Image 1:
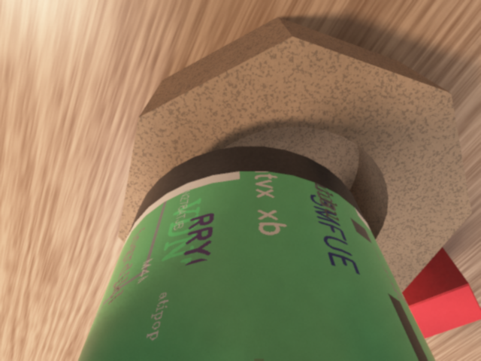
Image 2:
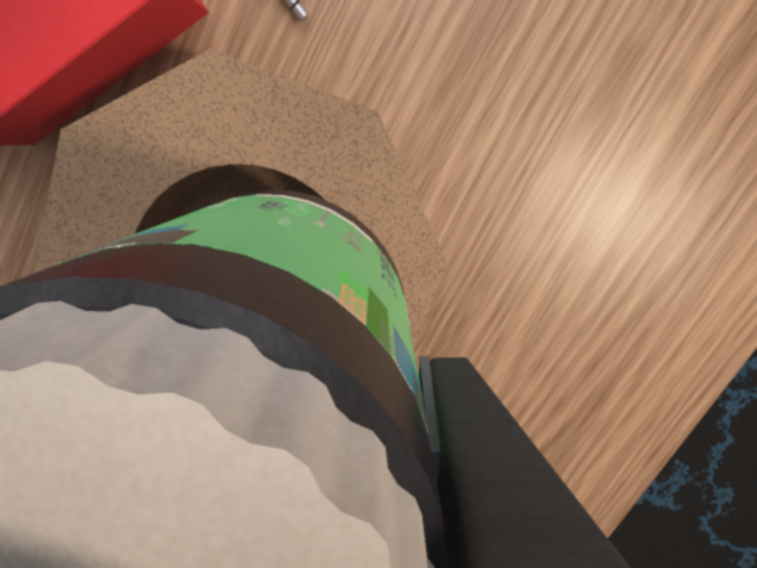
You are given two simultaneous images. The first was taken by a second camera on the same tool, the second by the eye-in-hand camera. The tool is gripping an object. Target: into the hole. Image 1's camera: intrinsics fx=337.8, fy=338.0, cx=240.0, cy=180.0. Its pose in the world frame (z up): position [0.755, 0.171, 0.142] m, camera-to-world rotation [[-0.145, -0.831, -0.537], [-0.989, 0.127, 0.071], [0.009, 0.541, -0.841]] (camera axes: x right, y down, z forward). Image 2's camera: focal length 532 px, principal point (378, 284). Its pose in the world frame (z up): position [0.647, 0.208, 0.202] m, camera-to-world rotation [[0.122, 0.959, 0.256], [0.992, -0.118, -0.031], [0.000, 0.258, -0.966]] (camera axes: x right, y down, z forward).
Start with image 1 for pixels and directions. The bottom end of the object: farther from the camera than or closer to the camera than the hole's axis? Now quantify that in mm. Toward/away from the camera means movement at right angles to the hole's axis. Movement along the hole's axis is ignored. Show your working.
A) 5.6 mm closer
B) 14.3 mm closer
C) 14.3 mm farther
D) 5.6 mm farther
Image 1: leading end at (248, 241), hole at (285, 219)
Image 2: leading end at (283, 313), hole at (245, 283)
Let g be the gap along the axis, d the offset away from image 1's camera, and s the offset to the right in image 1
s ≈ -12.5 mm
In image 1 it looks 4.4 mm out along the axis: 0.64 g + 0.76 d + 0.06 s = 4.4
In image 2 it looks -0.5 mm out along the axis: 0.35 g - 0.6 d + 0.72 s = -0.5
Solving: g = 14.7 mm, d = -5.6 mm
So: A
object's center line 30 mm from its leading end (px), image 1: (252, 338)
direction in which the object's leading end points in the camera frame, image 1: [-0.01, -0.54, 0.84]
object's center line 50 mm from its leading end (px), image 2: (232, 404)
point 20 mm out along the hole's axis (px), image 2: (226, 303)
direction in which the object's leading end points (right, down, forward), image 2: [0.00, -0.26, 0.97]
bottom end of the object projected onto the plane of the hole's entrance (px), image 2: (292, 297)
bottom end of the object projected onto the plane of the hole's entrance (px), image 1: (246, 210)
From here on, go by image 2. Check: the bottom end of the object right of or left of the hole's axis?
right
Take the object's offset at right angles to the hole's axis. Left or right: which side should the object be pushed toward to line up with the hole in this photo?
left
